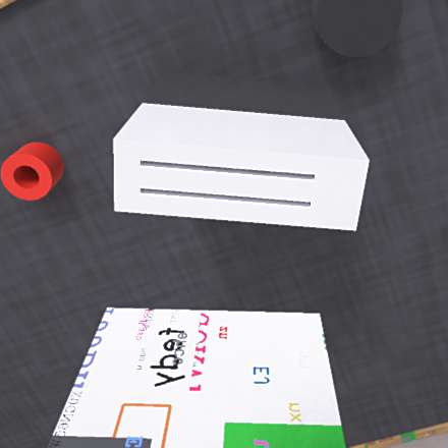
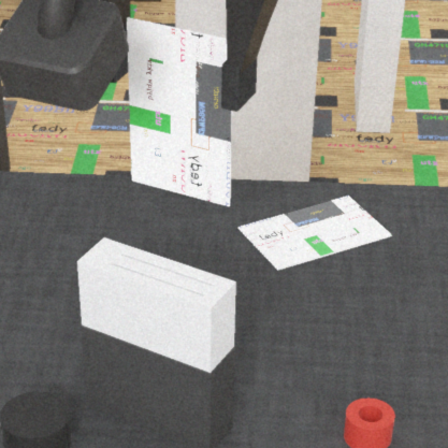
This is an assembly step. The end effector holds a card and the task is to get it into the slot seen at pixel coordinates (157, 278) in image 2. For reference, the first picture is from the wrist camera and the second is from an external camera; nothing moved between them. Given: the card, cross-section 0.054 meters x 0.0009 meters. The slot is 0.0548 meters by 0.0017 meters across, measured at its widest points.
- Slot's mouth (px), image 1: (227, 170)
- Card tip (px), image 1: (213, 311)
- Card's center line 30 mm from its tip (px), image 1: (201, 415)
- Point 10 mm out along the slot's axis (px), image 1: (226, 184)
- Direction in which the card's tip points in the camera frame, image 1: [0.02, -0.34, 0.94]
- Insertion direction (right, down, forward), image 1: [0.01, -0.34, 0.94]
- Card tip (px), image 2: (180, 193)
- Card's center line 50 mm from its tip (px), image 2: (179, 101)
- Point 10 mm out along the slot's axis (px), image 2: (156, 262)
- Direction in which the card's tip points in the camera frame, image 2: [0.02, 0.75, 0.66]
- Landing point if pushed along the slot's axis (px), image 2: (180, 256)
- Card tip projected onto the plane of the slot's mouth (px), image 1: (221, 233)
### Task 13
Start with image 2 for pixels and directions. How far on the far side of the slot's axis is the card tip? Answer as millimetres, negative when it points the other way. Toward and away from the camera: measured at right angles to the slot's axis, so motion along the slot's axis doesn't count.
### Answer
+19
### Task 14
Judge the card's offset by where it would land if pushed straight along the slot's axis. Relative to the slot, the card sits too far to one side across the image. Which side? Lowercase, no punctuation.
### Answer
right
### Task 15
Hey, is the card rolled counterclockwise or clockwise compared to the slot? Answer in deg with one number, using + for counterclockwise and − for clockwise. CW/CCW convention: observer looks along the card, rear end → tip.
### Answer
+4
